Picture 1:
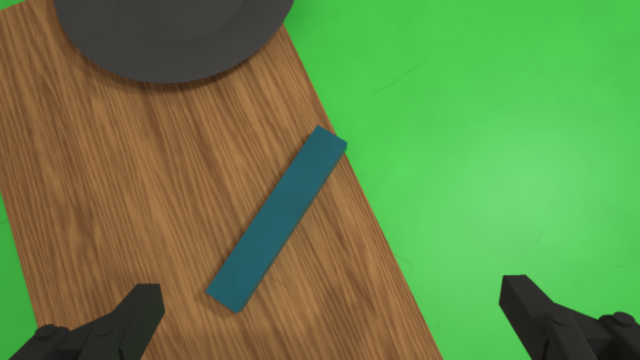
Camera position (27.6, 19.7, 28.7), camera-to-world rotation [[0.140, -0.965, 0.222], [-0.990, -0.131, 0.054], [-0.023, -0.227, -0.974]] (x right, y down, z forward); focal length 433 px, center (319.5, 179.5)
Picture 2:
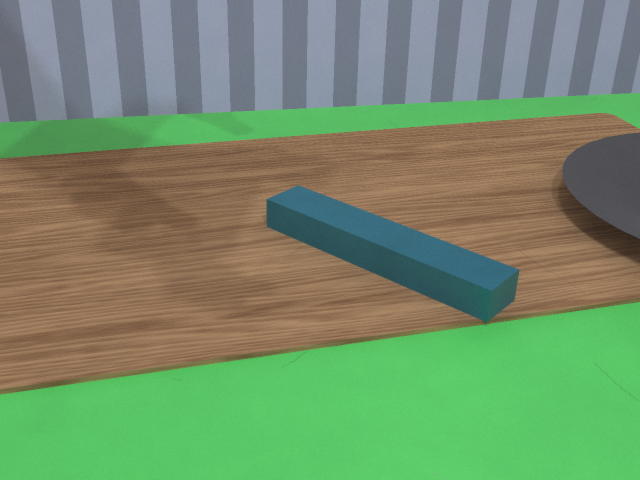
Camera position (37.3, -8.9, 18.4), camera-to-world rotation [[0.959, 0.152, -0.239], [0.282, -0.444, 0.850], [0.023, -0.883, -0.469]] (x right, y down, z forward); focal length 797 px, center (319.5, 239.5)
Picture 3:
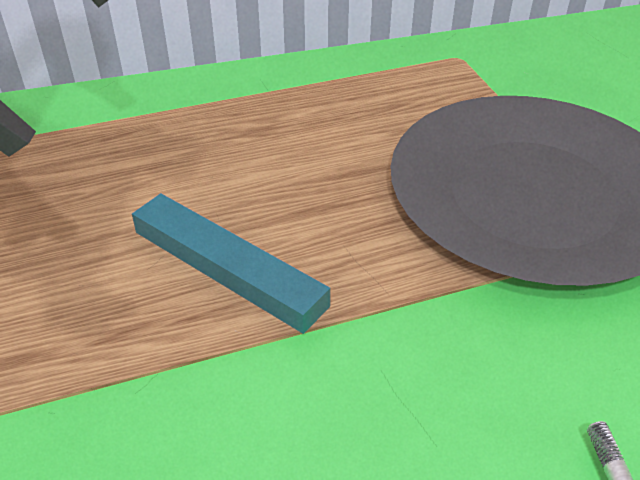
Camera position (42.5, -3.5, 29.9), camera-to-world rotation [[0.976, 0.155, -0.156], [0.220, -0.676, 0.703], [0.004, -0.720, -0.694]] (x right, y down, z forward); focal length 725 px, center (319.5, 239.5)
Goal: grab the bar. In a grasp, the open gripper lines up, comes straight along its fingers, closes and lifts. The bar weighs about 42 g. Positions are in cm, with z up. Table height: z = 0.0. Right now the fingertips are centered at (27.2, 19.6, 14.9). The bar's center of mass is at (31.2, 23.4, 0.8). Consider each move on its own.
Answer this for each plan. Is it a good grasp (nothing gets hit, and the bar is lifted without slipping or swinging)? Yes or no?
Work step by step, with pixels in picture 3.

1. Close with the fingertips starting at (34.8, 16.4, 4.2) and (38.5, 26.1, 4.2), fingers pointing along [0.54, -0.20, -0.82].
Open fingertips: (247, 325) and (365, 201)
Their height above the table: 4.2 cm
Way in: clear.
Between the pads: nothing. They close 4.1 cm to the side of it.
Answer: No

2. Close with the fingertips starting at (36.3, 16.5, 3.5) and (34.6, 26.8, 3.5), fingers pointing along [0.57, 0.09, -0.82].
Open fingertips: (281, 338) and (298, 192)
Their height above the table: 3.5 cm
Way in: clear.
Between the pads: nothing. They close 2.0 cm short of it.
Answer: No
